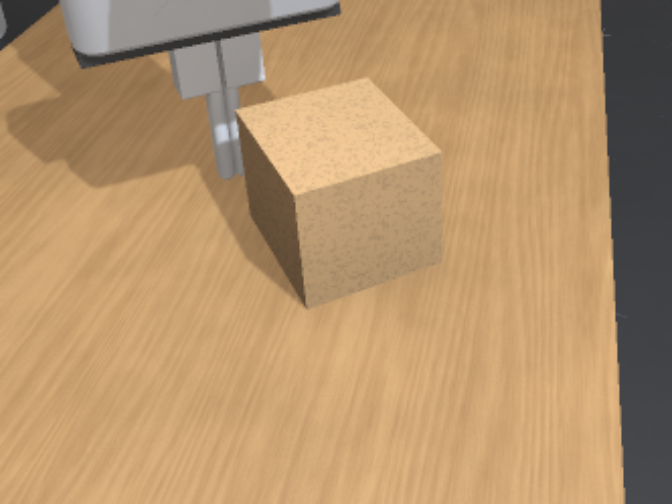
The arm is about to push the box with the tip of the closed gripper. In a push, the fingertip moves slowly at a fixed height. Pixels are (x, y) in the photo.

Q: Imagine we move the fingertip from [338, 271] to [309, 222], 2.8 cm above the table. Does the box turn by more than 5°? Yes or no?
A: Yes
